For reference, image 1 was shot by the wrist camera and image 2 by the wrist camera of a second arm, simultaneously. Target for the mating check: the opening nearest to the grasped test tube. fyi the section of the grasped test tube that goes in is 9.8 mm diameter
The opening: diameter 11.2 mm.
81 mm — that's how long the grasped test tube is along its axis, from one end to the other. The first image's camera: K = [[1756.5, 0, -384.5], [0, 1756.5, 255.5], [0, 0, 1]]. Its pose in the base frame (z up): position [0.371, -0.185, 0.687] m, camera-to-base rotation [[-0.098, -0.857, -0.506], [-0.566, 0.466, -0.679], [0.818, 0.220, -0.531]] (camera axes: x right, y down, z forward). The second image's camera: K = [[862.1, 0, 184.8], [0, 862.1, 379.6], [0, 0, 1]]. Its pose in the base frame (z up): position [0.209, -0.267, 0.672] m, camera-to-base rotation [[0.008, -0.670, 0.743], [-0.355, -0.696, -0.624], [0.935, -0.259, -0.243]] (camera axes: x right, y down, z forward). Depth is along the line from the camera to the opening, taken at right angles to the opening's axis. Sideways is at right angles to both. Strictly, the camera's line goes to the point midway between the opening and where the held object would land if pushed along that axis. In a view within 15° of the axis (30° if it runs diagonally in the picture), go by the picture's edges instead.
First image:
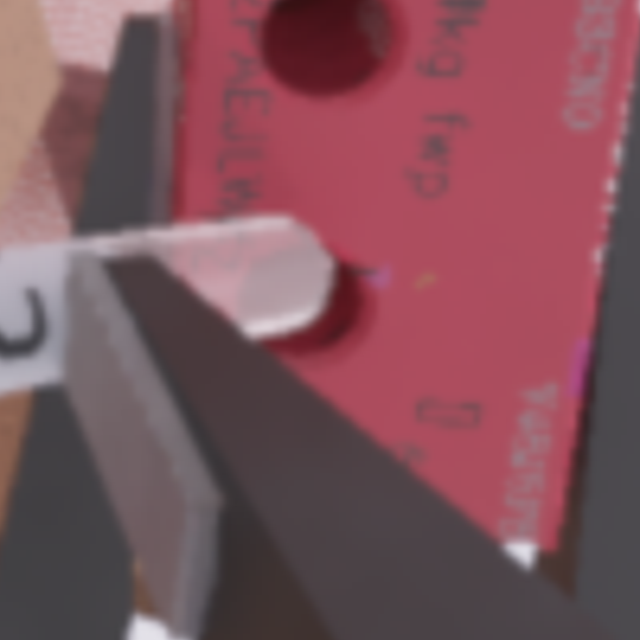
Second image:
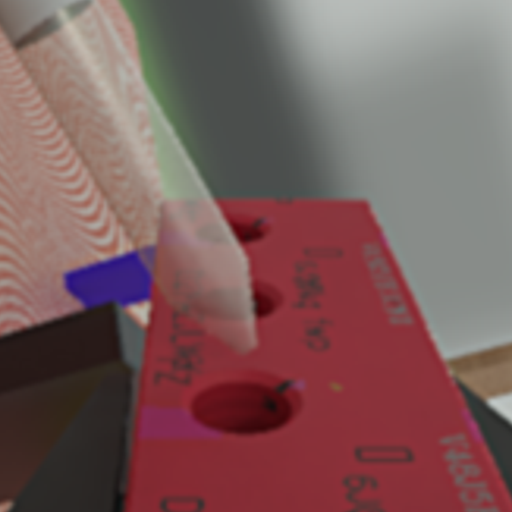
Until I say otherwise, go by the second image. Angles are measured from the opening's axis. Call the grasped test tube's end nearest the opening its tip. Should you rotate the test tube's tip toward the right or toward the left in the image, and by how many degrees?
Toward the left, 32°
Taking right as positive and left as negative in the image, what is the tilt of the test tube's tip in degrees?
32°
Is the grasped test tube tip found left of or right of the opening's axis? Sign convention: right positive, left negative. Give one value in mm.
0
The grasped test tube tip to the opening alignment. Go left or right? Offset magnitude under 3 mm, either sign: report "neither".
neither
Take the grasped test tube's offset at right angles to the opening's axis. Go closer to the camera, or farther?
Closer.
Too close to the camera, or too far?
Too far.
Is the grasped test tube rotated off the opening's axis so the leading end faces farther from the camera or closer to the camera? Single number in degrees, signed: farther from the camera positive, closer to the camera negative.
-12
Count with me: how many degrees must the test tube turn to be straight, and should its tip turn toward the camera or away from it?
12 degrees, away from the camera.
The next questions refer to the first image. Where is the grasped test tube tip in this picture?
(318, 265)
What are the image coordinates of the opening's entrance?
(300, 306)
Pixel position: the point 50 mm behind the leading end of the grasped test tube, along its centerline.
(4, 319)
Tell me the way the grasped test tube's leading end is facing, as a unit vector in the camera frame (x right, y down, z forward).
[0.72, -0.07, 0.69]
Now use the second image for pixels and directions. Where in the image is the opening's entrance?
(241, 399)
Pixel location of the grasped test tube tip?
(247, 348)
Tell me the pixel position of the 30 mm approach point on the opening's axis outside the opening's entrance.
(252, 124)
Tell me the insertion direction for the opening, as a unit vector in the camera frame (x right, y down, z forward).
[0.00, 0.85, 0.52]
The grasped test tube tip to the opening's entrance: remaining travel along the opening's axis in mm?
3 mm
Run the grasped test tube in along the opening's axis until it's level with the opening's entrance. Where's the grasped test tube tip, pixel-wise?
(246, 374)
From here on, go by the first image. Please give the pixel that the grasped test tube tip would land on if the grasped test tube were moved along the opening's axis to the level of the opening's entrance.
(314, 252)
